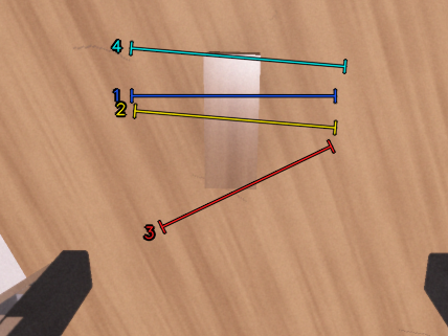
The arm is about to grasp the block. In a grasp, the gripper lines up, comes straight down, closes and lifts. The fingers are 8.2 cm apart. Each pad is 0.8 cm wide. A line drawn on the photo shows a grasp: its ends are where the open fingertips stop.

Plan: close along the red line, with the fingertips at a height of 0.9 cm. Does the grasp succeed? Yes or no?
No
